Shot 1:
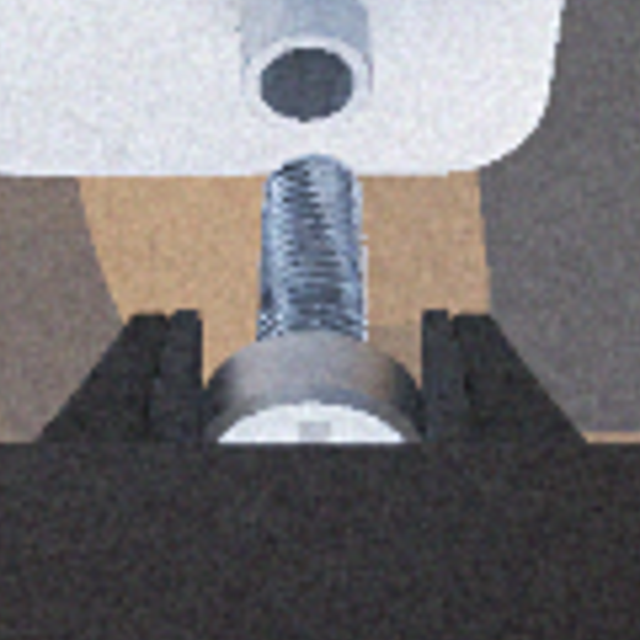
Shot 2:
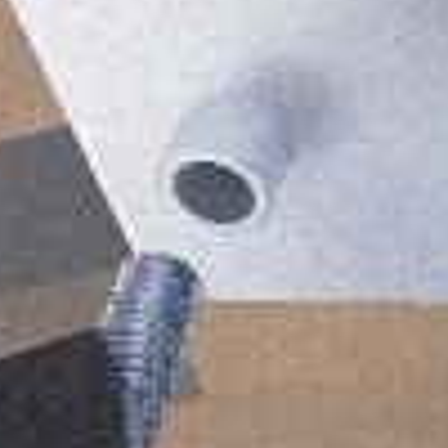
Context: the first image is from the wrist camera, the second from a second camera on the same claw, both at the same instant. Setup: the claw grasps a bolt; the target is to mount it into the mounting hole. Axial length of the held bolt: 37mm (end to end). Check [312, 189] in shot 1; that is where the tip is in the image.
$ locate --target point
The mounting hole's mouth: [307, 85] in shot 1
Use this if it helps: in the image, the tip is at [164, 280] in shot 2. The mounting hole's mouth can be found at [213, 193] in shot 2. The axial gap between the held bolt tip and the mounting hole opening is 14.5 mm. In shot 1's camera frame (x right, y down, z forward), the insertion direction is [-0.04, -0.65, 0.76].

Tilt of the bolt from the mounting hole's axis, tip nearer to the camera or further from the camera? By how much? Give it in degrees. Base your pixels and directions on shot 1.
further, 5 degrees
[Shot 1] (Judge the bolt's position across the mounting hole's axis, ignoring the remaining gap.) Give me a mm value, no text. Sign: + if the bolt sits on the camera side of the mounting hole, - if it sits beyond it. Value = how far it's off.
-1.3
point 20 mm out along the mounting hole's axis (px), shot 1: [314, 219]
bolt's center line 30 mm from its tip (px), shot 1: [311, 414]
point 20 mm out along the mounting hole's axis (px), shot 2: [158, 315]
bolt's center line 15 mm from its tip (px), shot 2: [127, 376]
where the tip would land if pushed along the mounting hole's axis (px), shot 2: [203, 194]
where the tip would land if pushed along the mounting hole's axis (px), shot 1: [307, 94]
